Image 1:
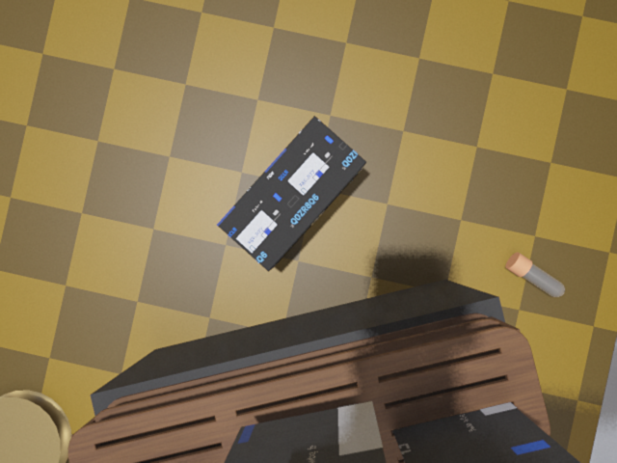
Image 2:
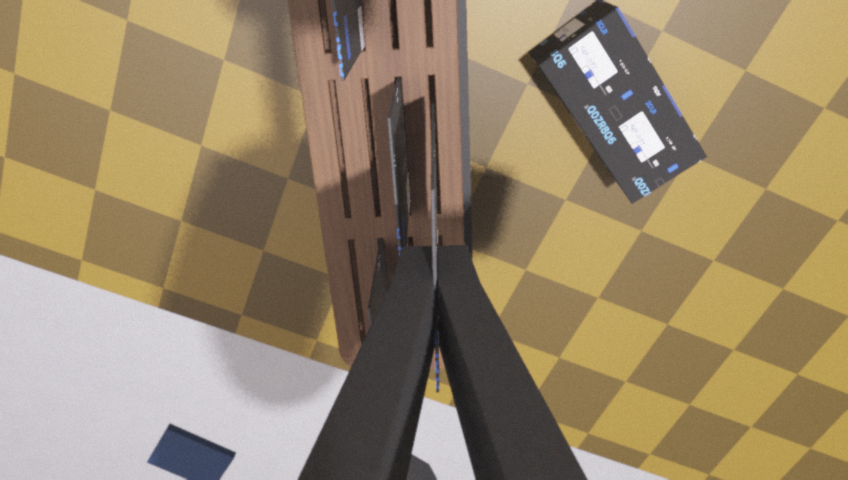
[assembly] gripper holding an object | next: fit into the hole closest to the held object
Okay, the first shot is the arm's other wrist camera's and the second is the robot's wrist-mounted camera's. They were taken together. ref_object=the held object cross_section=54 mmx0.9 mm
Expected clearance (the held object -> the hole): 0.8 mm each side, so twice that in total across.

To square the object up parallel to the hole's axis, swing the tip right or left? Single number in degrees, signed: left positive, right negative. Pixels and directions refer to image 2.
0

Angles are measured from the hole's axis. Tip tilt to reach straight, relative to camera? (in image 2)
2° toward the camera.

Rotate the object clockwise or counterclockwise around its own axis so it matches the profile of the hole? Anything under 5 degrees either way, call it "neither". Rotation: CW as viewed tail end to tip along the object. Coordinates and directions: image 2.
neither

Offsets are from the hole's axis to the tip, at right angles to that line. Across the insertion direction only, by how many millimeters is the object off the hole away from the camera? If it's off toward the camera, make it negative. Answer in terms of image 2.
+4.7 mm
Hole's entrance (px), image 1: (296, 399)
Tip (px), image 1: (306, 415)
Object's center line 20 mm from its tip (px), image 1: (302, 437)
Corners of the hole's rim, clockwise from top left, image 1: (235, 410), (356, 382), (358, 387), (236, 416)
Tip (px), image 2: (434, 178)
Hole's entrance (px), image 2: (434, 148)
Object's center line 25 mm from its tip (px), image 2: (434, 203)
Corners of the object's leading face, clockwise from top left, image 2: (431, 107), (434, 107), (437, 243), (435, 243)
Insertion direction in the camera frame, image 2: [0.01, -0.45, 0.89]
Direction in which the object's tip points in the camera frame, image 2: [0.01, -0.42, 0.91]
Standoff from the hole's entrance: 19.6 mm
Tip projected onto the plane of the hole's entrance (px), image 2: (434, 160)
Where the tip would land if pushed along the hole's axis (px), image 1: (307, 397)

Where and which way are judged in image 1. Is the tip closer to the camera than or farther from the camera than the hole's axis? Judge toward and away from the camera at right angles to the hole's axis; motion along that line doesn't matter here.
Closer
